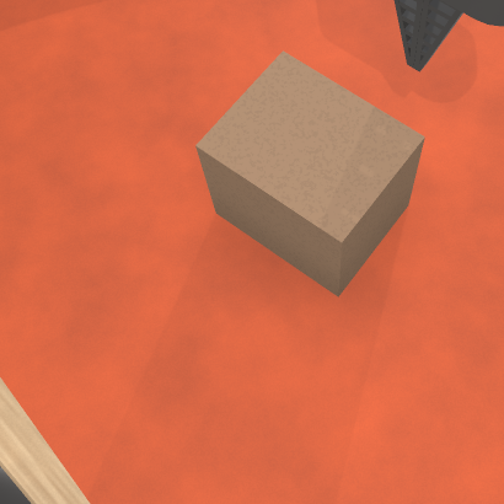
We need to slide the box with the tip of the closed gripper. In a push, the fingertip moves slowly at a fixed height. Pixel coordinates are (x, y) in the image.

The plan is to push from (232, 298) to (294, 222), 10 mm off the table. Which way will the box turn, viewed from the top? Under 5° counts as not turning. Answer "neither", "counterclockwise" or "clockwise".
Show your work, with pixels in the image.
In the image, it goes mostly up.
The center of mass is at (311, 178). Projected to the push's height, it's at (312, 201).
The push's line passes through the center of mass.
Pushing up, through the center of mass, slides it with almost no turn.
Answer: neither
